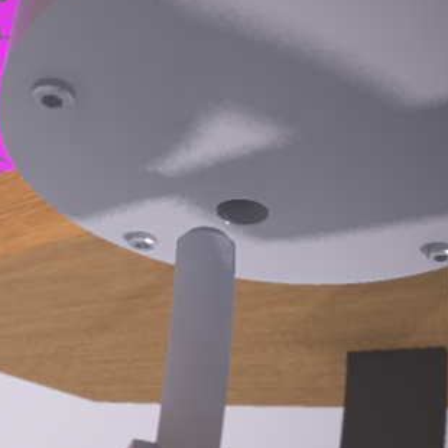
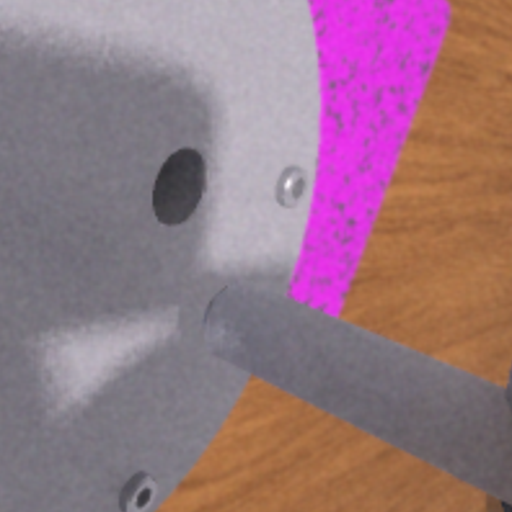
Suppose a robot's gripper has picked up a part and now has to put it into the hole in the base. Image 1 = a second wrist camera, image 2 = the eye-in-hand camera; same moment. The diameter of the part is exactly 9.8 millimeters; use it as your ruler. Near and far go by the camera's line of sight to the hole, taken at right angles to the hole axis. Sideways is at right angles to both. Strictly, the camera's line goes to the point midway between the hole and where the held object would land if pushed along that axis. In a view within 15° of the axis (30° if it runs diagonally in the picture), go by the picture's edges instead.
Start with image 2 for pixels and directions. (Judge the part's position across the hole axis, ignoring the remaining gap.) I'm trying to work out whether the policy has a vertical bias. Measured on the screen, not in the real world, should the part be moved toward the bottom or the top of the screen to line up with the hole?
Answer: Top
